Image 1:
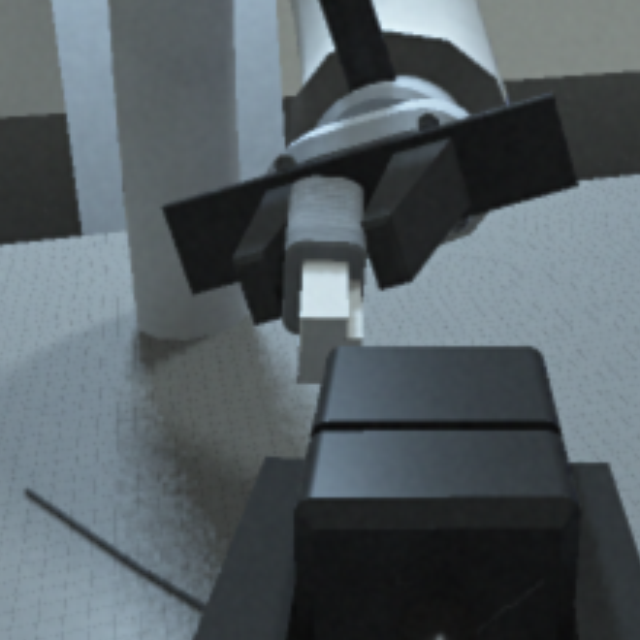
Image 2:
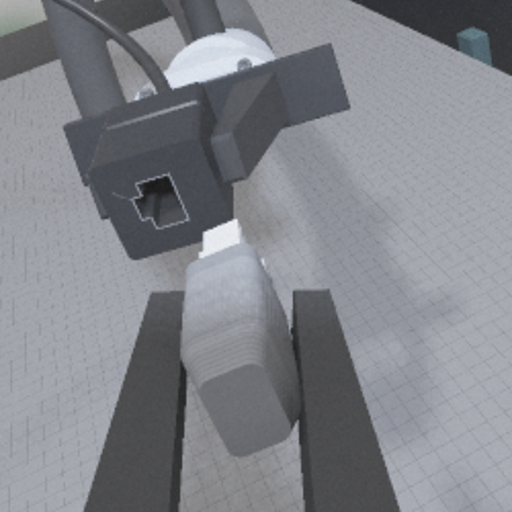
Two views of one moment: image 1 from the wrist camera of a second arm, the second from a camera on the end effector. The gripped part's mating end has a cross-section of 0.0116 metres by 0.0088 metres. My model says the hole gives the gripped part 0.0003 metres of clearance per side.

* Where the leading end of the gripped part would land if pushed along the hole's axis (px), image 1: (301, 444)
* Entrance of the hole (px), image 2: (162, 202)
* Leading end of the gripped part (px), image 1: (322, 352)
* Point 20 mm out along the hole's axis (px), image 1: (433, 363)
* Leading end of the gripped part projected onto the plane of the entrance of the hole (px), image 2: (231, 181)

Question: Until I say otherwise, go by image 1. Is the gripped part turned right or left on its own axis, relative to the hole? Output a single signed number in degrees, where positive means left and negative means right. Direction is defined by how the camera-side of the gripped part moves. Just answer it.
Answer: -4.5

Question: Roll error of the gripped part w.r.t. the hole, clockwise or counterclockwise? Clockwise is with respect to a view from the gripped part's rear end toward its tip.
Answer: Counterclockwise

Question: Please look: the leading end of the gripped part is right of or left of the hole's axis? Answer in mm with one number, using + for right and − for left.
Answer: -15.5

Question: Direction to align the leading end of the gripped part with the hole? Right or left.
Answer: Right
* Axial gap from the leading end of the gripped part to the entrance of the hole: 23.3 mm
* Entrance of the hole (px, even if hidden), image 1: (434, 444)

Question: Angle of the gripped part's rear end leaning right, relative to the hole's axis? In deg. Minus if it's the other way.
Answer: -5.8

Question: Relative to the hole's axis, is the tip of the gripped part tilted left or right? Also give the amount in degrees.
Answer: 5.8° right

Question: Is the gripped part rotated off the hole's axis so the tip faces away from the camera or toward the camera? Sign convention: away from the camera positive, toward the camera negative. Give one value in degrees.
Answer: 9.7

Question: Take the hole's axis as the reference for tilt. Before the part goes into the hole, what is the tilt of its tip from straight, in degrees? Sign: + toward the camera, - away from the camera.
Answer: -9.7°
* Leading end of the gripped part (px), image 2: (232, 251)
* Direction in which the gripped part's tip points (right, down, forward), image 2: [-0.07, -0.23, 0.97]
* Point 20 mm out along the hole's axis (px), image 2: (154, 262)
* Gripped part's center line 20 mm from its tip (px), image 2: (237, 312)
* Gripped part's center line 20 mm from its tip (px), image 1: (324, 274)

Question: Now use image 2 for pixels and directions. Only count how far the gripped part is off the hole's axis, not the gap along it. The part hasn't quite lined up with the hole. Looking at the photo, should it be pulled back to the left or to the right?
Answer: It should be pulled back to the left.

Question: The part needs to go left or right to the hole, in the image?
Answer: Left
